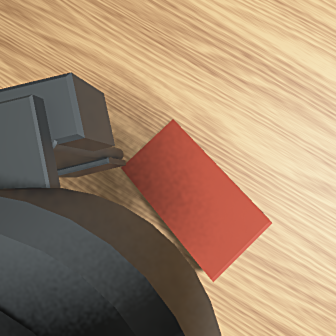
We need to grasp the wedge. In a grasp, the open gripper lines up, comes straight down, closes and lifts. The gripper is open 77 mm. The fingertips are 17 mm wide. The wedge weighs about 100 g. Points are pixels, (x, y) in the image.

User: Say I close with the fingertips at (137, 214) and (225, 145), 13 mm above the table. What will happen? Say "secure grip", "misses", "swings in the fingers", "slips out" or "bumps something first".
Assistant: secure grip
